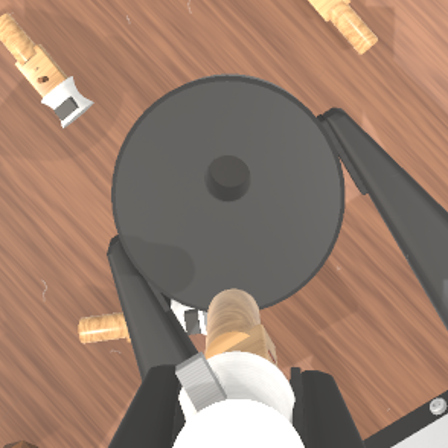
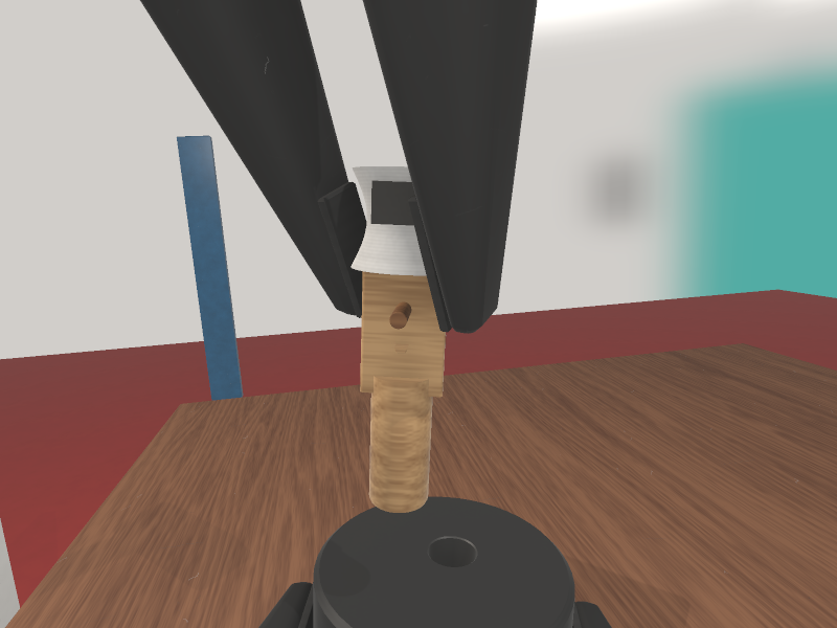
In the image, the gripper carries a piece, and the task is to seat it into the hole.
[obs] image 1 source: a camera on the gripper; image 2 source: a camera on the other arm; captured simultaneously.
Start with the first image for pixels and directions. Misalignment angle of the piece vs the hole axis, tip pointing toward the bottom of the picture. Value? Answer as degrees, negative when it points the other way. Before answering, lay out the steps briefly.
Tip at (233, 314)
30 mm back along its center line: (235, 379)
If it were straight, that would be at (229, 376)
The difference has a component of 3.8 px toward the bottom of the picture
At about 6.3 px/mm, that's 3.8 / 6.3 = 0.6 mm
Its back end leans asin(0.6 / 30) = 1° that way, so its tip points toward the top of the picture
Answer: -1

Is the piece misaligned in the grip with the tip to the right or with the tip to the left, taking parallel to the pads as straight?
left

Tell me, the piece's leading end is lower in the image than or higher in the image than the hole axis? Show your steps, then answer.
Tip at (233, 314), hole at (228, 178)
Gap along the axis ≈ 24.2 mm
Pushed straight in, it lands at (235, 279)
Its miss has a component of 101.3 px toward the bottom of the picture
Scale that way ≈ 4.31 px/mm
Offset = 101.3 / 4.31 = 23.5 mm
Answer: lower

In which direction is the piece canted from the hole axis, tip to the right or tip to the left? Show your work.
Tip at (233, 314)
30 mm back along its center line: (235, 379)
If it were straight, that would be at (229, 376)
The difference has a component of 5.6 px to the right
At about 6.06 px/mm, that's 5.6 / 6.06 = 0.9 mm
Its back end leans asin(0.9 / 30) = 2° that way, so its tip points to the left
Answer: left
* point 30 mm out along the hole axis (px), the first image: (224, 202)
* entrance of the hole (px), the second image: (452, 550)
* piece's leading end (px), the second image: (398, 496)
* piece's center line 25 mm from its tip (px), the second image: (403, 363)
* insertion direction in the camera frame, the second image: [-0.02, 0.99, 0.17]
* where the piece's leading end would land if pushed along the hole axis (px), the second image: (396, 616)

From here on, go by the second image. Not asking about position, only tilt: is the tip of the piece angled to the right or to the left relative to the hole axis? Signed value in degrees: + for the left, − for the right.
1

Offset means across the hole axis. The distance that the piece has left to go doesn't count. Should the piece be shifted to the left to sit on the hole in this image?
No

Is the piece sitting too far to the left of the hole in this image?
Yes
